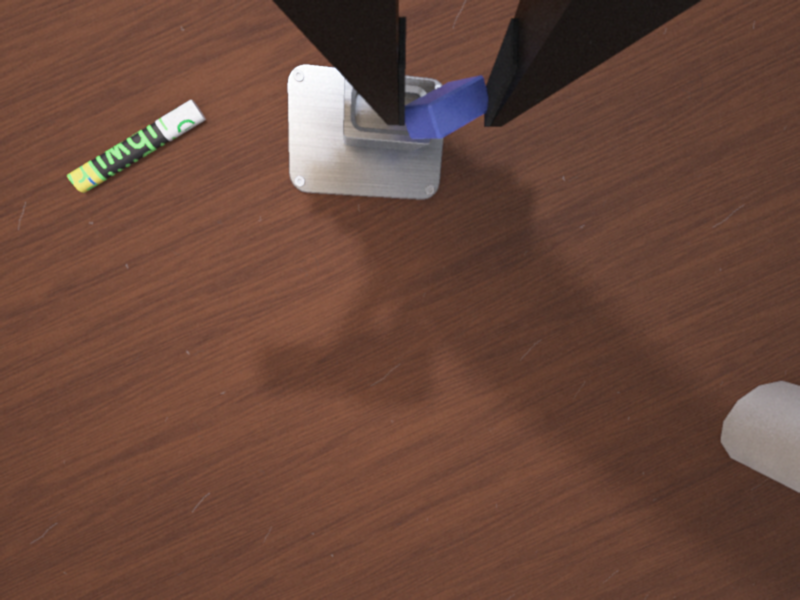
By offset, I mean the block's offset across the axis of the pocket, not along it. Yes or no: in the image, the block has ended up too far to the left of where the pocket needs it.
No
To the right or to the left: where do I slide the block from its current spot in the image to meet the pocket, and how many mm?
To the left, 14.4 mm
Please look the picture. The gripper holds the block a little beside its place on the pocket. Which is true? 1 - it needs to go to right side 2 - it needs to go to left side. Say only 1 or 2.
2
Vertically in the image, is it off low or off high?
Low
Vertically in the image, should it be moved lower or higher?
Higher
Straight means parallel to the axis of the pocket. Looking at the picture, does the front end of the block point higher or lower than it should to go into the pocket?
higher
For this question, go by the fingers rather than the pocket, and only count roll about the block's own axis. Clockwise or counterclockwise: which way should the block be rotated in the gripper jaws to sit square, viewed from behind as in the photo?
Clockwise
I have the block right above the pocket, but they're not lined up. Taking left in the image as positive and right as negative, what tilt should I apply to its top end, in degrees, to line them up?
21°
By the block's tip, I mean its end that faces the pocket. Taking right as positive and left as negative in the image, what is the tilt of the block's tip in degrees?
-21°
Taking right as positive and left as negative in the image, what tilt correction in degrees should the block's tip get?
21°
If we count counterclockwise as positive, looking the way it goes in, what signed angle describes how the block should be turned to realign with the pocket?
-30°
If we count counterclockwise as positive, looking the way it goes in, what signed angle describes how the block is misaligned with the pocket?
30°
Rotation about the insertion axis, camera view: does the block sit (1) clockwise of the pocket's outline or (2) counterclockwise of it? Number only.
2
